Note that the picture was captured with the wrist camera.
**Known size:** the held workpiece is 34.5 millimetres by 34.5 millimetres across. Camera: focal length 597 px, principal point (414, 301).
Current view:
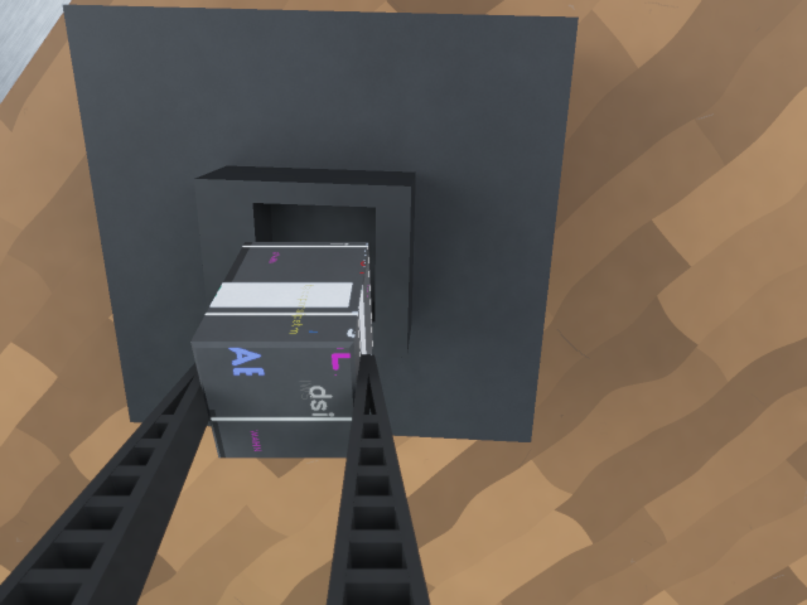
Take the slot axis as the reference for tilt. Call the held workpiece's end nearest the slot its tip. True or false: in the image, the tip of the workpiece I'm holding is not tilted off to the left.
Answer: False

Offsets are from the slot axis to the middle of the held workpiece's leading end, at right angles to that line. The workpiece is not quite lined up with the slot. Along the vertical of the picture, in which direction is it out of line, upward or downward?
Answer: Upward

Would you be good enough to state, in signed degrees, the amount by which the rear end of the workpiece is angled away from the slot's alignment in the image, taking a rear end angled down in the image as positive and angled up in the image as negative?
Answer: +11°

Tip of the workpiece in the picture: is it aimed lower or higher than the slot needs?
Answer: higher

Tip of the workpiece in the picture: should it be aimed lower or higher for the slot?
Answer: lower

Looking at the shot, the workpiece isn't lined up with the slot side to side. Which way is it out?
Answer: Right
